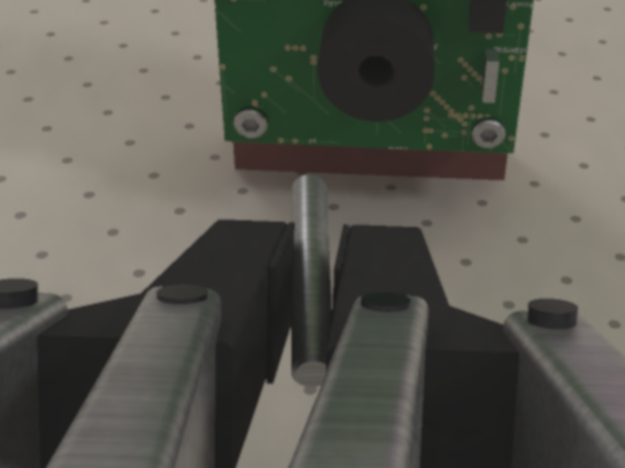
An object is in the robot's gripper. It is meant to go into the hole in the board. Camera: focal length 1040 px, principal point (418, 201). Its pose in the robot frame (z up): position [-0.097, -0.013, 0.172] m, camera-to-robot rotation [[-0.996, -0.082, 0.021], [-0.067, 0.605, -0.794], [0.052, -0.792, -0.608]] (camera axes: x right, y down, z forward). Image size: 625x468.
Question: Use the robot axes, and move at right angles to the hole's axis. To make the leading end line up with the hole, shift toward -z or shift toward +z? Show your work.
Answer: Move to the right ≈ 8.7 mm, along [-1.00, -0.07, -0.07]
Move further from the camera ≈ -2.0 mm, along [0.07, 0.00, -1.00]
z: 8.7 × -0.07 + -2.0 × -1.0 = 1.4 mm
=> +z

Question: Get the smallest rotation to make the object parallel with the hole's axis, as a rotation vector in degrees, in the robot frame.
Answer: [-4, 0, -5]

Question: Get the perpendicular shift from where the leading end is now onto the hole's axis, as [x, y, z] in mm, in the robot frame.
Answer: [-8.8, -0.6, 1.4]

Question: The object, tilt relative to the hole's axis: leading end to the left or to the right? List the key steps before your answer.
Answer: Leading end at (309, 187)
30 mm back along its center line: (311, 319)
If it were straight, that would be at (289, 332)
The difference has a component of 21.4 px to the right
At about 8.13 px/mm, that's 21.4 / 8.13 = 2.6 mm
Its rear end leans asin(2.6 / 30) = 5° that way, so its leading end points to the left
=> left

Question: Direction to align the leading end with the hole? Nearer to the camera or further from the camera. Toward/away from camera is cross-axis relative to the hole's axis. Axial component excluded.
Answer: nearer

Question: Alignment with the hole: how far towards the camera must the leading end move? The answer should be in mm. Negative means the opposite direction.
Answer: +2.0

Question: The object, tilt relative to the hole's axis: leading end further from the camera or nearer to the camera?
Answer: further

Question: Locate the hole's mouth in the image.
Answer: (376, 72)

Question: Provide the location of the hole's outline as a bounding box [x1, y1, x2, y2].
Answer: [358, 57, 393, 87]

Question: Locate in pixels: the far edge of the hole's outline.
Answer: (374, 87)

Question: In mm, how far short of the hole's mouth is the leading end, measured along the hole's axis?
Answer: 31.5 mm

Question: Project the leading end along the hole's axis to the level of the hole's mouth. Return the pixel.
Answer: (324, 77)
